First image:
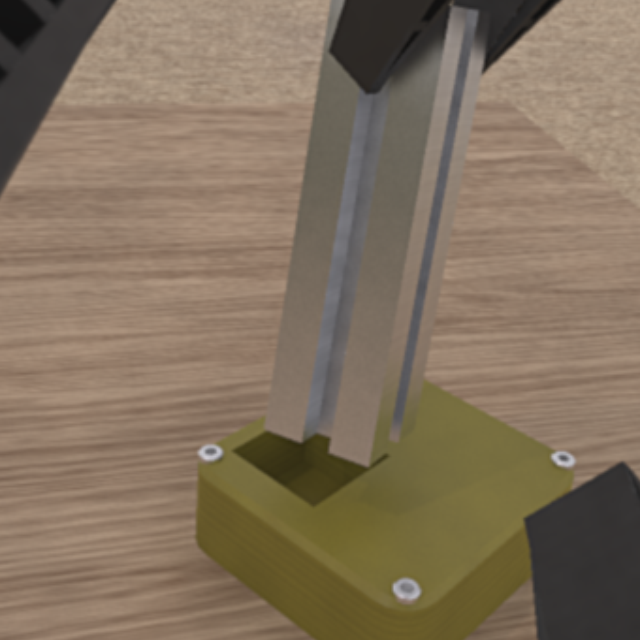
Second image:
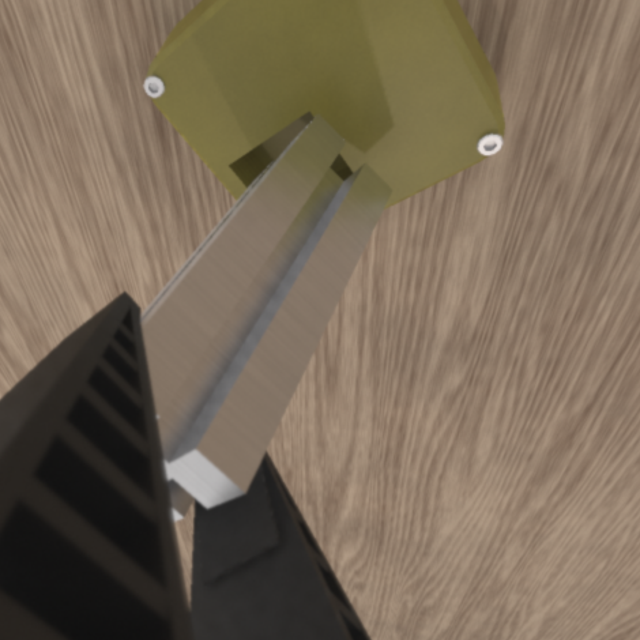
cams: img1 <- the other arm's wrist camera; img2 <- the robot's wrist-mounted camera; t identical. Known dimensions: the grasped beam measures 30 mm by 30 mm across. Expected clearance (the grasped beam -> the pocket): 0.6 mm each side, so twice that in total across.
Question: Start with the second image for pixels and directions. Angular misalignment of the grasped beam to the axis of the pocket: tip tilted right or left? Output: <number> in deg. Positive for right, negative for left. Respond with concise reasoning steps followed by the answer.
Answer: Tip at (318, 186)
50 mm back along its center line: (258, 275)
If it were straight, that would be at (298, 300)
The difference has a component of 43.5 px left
At about 4.12 px/mm, that's 43.5 / 4.12 = 10.6 mm
Its rear end leans asin(10.6 / 50) = 12° that way, so its tip points right
=> 12

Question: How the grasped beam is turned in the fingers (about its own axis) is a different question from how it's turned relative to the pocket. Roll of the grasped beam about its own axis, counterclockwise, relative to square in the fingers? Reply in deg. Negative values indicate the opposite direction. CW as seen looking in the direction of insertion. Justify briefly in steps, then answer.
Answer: Across its tip, its midline runs from (282, 150) to (353, 221)
Square in the fingers, that would run from (292, 143) to (343, 227)
So it's rolled about 14° counterclockwise
=> 14

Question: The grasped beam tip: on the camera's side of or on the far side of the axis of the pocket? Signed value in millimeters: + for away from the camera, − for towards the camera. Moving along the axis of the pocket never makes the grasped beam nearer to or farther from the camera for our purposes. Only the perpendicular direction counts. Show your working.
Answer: The second image: tip at (318, 186), pocket at (295, 176)
The first image: tip at (341, 429), pocket at (311, 453)
Let g be the gap along the axis, d the offset away from the second image's camera, and s the offset to the right in the second image
s ≈ 7.6 mm
In the second image it looks 1.7 mm out along the axis: 0.53 g + 0.85 d - 0.03 s = 1.7
In the first image it looks 6.8 mm out along the axis: 0.79 g - 0.07 d - 0.61 s = 6.8
Solving: g = 13.9 mm, d = -6.4 mm
=> -6.4

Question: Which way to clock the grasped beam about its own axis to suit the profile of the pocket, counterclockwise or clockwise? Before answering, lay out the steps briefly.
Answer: Across its tip, its midline runs from (282, 150) to (353, 221)
Matched to the pocket, that would run from (292, 143) to (343, 227)
So it's rolled about 14° counterclockwise
=> clockwise

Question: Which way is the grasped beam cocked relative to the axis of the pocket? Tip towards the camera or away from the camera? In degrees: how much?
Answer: 5 degrees away
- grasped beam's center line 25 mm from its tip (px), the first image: (356, 340)
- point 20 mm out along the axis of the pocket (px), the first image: (316, 393)
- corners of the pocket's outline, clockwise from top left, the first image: (230, 450), (309, 406), (390, 455), (313, 507)
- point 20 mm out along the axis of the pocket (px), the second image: (286, 213)
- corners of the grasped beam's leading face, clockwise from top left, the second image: (318, 113), (393, 190), (318, 249), (251, 183)
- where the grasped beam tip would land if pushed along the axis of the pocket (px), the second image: (322, 161)
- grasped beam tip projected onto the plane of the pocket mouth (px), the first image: (336, 471)

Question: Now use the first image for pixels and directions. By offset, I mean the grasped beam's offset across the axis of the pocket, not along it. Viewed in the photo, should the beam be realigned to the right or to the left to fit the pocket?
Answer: Left
